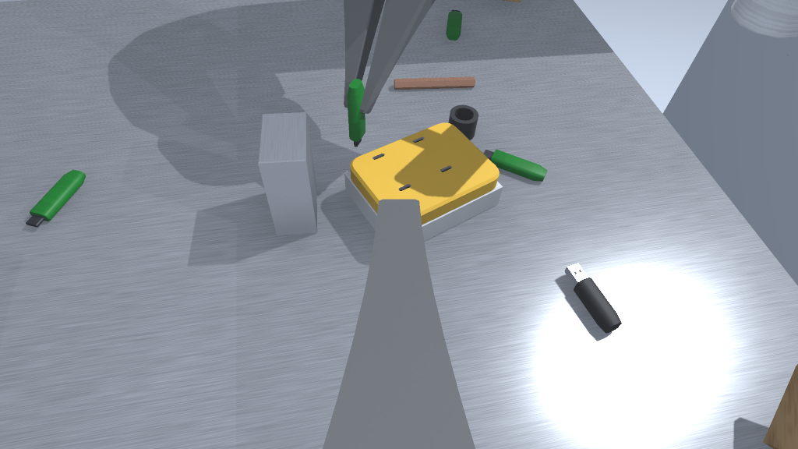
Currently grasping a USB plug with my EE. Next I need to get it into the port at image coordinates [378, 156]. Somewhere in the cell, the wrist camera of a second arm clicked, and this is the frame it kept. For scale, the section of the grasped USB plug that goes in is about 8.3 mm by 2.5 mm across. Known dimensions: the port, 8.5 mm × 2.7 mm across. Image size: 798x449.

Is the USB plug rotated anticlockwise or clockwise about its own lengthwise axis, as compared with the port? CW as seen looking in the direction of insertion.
anticlockwise
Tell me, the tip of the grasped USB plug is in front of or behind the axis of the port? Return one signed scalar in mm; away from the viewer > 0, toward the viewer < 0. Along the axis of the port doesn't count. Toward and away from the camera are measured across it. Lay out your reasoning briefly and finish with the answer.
Tip at (357, 143), port at (378, 156)
Gap along the axis ≈ 1.5 mm
Pushed straight in, it lands at (357, 144)
Its miss has a component of 11.8 px away from the viewer
Scale that way ≈ 1.08 px/mm
Offset = 11.8 / 1.08 = 10.9 mm
Answer: 10.9
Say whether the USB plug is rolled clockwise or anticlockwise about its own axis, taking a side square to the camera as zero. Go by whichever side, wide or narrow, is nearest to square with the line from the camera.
clockwise
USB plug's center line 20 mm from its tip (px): (356, 119)
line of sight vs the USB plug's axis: 47 degrees
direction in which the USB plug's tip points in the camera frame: [-0.03, 0.61, 0.79]
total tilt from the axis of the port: 0 degrees
